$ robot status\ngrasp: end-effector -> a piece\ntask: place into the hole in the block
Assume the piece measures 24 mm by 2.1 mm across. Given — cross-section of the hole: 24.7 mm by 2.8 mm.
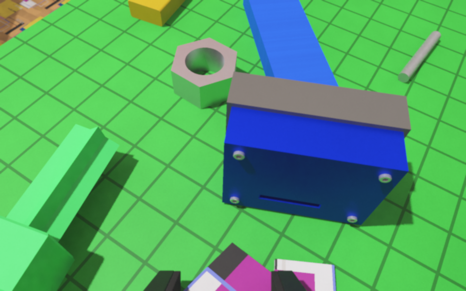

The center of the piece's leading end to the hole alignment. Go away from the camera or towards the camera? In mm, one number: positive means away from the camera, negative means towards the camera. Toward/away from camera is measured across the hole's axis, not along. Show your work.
Leading end at [256, 262], hole at [289, 201]
Gap along the axis ≈ 26.1 mm
Pushed straight in, it lands at [263, 200]
Its miss has a component of 2.1 px away from the camera
Scale that way ≈ 1.07 px/mm
Offset = 2.1 / 1.07 = 2.0 mm
Final answer: -2.0

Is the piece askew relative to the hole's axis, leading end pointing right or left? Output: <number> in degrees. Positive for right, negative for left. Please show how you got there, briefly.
Leading end at [256, 262]
10 mm back along its center line: [240, 280]
If it were straight, that would be at [253, 289]
The difference has a component of 13.4 px left
At about 2.76 px/mm, that's 13.4 / 2.76 = 4.9 mm
Its tail end leans asin(4.9 / 10) = 29° that way, so its leading end points right
Final answer: 29

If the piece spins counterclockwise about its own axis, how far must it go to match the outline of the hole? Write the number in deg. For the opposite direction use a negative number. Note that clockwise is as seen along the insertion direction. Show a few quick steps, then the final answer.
Across its leading end, its midline runs from [232, 243] to [282, 282]
Matched to the hole, that would run from [232, 242] to [282, 283]
So it's rolled about 2° counterclockwise
Final answer: -2

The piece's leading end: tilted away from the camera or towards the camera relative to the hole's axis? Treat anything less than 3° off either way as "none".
Away
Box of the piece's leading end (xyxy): [231, 241, 283, 283]
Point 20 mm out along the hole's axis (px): [285, 248]
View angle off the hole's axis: 64°
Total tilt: 35°
